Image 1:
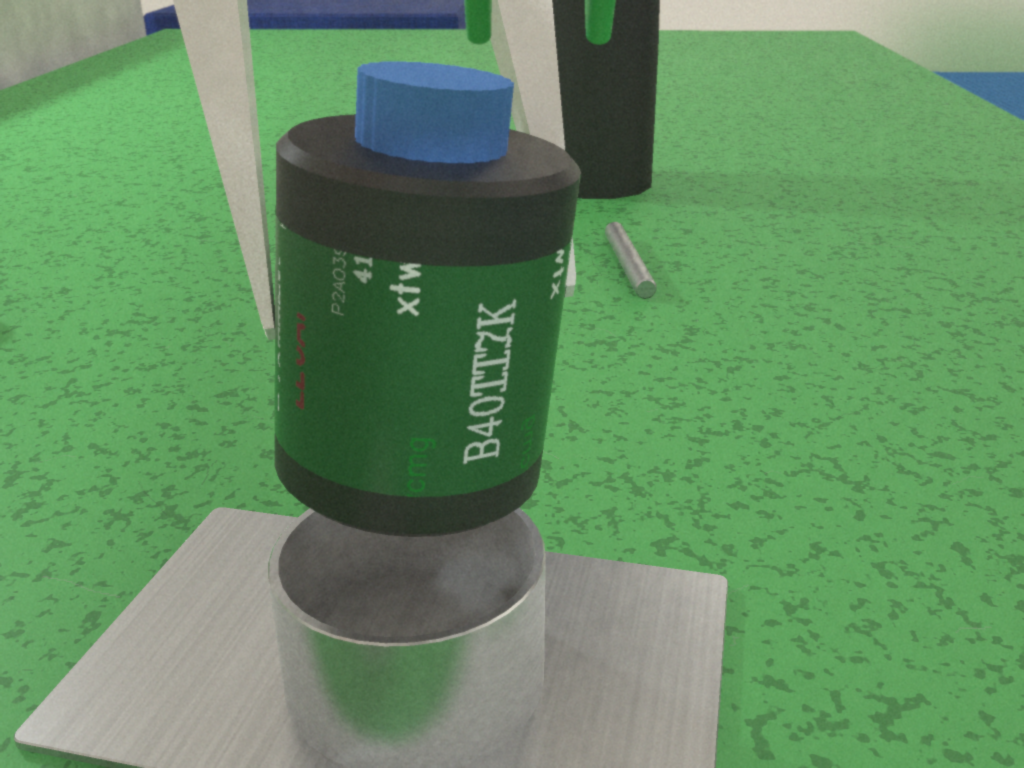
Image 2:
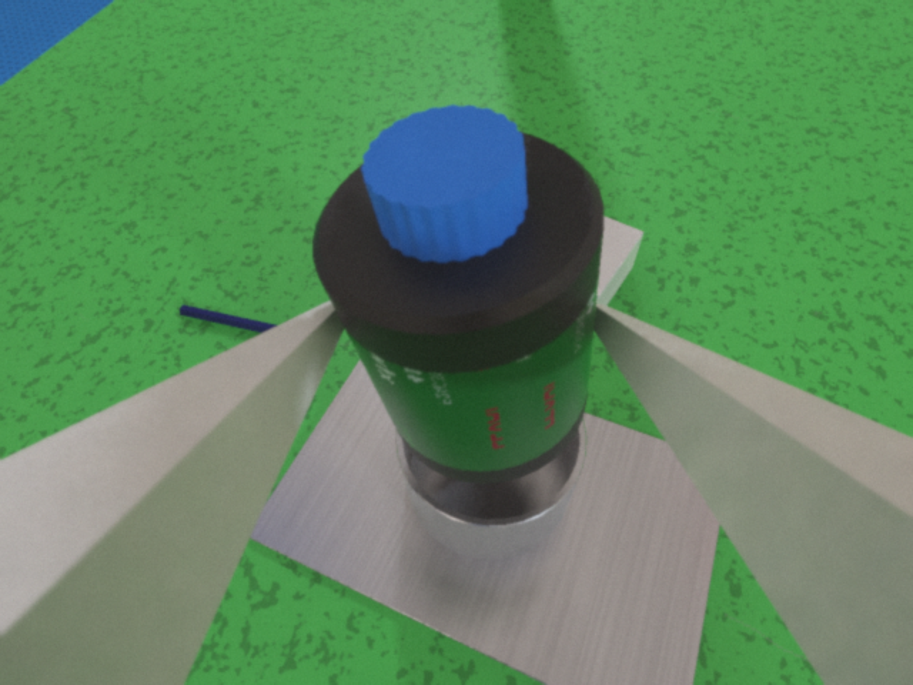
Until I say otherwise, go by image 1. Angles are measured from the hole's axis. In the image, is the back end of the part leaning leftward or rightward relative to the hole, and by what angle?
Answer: Rightward, 6°
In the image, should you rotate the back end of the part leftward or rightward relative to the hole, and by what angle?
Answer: Leftward, 6°
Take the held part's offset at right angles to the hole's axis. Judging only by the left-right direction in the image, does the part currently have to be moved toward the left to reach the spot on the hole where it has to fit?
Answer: Yes
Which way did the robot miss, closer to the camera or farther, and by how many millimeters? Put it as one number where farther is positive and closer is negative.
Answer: -0.7 mm
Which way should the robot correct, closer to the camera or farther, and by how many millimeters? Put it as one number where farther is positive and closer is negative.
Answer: +0.7 mm
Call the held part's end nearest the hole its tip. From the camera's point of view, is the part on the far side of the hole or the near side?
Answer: The near side
